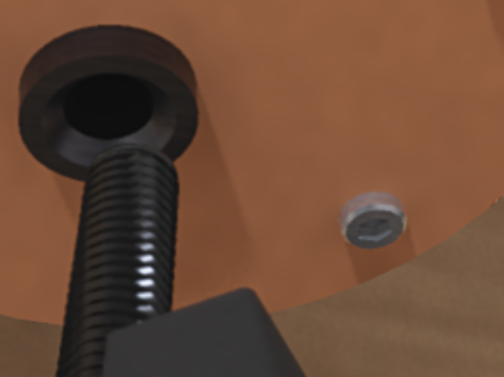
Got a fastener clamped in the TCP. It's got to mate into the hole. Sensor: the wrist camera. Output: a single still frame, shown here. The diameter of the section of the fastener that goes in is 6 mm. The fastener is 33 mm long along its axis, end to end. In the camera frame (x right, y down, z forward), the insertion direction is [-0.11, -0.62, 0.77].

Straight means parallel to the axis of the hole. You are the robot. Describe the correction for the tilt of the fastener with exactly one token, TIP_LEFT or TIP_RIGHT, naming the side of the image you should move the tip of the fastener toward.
TIP_LEFT
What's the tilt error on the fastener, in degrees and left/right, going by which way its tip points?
5° right
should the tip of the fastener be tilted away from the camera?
no
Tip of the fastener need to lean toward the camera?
Yes
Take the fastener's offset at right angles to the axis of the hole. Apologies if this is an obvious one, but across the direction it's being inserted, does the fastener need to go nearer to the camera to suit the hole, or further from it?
further
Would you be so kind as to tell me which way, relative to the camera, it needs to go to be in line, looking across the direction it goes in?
Away from the camera
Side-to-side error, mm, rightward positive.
1.4 mm
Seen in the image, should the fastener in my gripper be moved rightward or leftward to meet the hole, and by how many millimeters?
Leftward, 1.4 mm
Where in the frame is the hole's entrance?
x=109, y=121
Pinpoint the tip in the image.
x=133, y=178
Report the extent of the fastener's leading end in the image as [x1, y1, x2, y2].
[86, 141, 178, 213]
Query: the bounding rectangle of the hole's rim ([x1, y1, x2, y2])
[62, 88, 155, 154]
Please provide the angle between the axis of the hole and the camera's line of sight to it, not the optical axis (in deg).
44
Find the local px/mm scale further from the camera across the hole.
10.6
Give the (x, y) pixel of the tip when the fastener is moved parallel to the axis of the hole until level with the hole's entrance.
x=129, y=93
